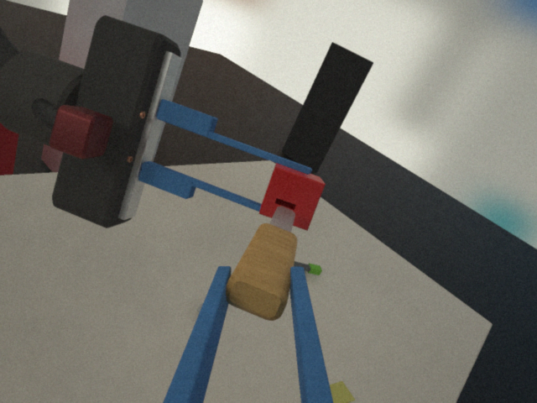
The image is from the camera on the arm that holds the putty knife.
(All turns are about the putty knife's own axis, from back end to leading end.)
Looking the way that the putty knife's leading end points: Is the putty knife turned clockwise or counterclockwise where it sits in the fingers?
clockwise
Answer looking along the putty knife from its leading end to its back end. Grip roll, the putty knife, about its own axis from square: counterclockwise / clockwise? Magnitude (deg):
20.8° counterclockwise
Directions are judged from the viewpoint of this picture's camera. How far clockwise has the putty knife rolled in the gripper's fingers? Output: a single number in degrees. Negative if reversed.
20.8
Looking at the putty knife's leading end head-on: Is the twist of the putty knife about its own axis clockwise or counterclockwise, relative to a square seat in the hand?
counterclockwise
